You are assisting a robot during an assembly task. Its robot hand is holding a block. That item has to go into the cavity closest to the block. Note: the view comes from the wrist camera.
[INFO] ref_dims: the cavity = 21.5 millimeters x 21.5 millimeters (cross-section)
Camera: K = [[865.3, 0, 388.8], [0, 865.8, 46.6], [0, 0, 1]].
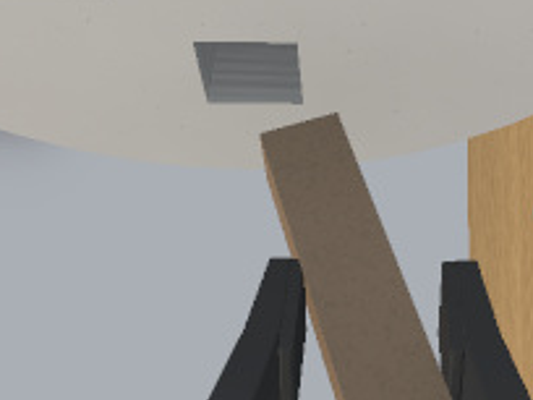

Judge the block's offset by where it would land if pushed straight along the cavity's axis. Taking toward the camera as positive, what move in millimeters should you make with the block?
3.2 mm

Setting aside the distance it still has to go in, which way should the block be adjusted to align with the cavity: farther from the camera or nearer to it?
Nearer

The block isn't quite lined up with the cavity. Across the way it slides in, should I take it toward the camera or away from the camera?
toward

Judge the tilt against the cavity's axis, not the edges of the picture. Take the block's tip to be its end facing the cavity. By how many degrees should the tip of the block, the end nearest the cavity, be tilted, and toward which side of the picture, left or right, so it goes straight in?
19° to the right

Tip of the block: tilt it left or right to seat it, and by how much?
Right by 19°

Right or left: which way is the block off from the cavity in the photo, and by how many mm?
Right, 12.2 mm

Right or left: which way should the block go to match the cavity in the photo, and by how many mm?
Left, 12.2 mm

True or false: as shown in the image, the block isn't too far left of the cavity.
True

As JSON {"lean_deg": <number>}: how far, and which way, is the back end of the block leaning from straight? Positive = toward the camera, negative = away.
{"lean_deg": 5}

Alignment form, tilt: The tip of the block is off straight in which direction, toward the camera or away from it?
The tip is off straight by 5° away from the camera.
